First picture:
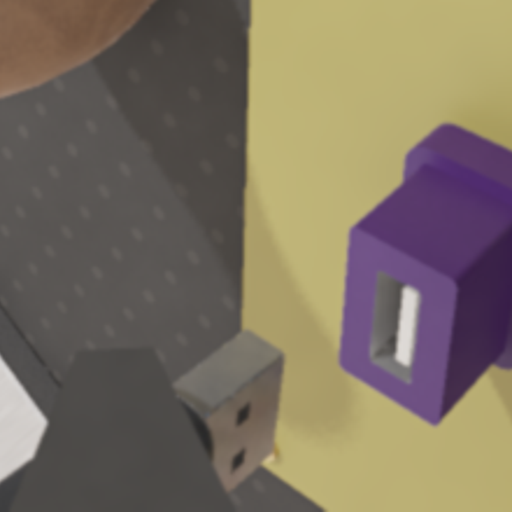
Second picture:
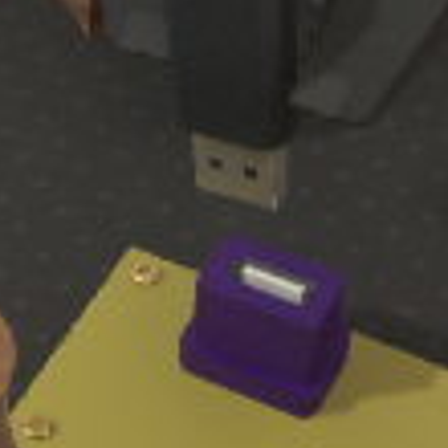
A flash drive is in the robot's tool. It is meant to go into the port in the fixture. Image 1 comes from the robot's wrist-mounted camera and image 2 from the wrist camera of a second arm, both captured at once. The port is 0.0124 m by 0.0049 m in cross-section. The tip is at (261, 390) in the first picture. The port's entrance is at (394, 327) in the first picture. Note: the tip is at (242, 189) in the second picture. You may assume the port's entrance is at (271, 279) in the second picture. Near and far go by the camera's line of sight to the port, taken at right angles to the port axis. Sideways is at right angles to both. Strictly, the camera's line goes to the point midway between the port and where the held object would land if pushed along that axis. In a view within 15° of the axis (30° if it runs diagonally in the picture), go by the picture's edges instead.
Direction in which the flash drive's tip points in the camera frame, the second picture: [0.11, 0.61, 0.78]

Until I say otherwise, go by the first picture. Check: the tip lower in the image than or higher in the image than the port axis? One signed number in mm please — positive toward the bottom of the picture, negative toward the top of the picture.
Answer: -4
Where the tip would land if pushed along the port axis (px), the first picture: (377, 281)

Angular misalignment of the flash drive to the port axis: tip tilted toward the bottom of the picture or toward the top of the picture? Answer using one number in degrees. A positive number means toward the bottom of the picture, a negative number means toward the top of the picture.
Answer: 3

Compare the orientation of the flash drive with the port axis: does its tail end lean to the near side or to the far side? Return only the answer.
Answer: Near side

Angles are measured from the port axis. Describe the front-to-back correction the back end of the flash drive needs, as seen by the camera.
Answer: Leaning away from the camera
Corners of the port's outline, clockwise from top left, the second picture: (240, 254), (316, 283), (303, 305), (226, 276)
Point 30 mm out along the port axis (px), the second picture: (284, 128)
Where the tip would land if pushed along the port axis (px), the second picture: (236, 279)
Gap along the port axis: 19 mm
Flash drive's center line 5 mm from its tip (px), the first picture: (225, 419)

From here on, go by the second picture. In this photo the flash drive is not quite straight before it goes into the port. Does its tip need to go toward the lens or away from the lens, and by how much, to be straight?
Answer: Away from the lens, 2°

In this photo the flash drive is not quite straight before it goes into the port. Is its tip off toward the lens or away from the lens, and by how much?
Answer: Toward the lens, 2°
